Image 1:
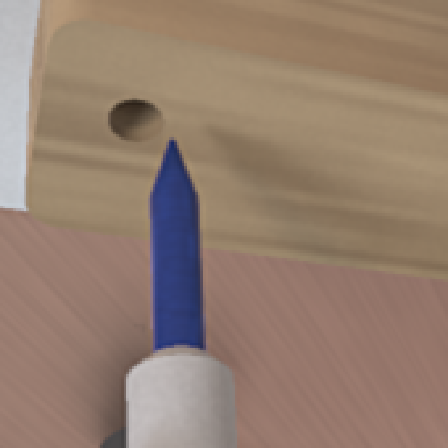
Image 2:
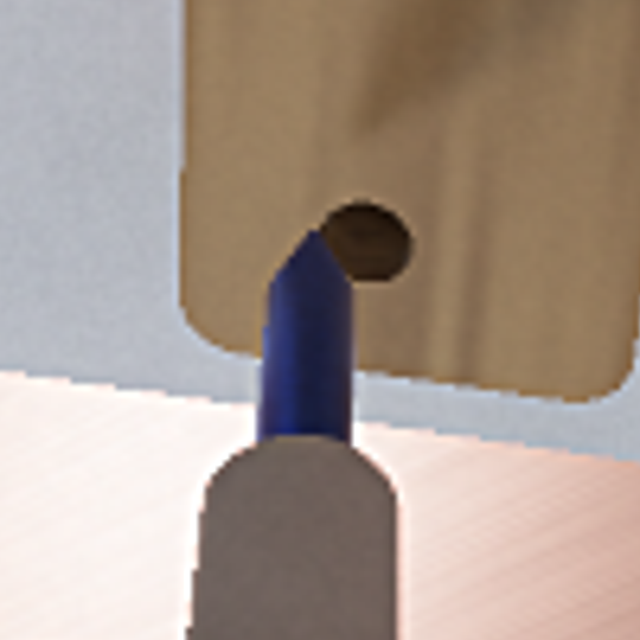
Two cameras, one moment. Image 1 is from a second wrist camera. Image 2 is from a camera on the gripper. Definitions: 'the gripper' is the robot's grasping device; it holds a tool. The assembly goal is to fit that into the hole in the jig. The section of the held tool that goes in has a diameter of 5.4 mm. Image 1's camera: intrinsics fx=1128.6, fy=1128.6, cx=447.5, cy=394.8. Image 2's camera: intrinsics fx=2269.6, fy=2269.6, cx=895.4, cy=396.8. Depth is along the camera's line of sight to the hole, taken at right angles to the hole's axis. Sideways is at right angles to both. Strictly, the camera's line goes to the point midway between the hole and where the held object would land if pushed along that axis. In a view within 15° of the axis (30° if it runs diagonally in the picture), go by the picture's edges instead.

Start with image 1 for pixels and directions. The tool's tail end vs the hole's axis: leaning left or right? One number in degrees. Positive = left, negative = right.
1
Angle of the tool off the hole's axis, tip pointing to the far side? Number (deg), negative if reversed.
-9
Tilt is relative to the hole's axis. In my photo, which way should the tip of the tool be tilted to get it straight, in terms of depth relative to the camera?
Away from the camera
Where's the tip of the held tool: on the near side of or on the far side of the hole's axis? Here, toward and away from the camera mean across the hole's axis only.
near side
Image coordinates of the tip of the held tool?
(172, 141)
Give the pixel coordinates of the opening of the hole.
(136, 121)
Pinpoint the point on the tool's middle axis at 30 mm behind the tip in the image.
(180, 377)
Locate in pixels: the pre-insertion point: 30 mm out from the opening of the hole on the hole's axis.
(144, 321)
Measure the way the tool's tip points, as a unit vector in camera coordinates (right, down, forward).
[-0.13, -0.89, 0.43]
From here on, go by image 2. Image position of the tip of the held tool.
(314, 234)
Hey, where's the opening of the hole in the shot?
(366, 243)
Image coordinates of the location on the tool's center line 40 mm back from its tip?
(295, 628)
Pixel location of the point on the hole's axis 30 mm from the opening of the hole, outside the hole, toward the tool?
(274, 506)
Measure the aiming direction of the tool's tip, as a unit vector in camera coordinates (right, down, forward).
[-0.18, -0.56, 0.81]
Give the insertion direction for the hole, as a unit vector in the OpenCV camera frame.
[-0.02, -0.56, 0.83]
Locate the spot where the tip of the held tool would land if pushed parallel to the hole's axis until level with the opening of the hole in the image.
(329, 194)
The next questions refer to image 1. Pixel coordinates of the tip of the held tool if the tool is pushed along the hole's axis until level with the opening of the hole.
(170, 109)
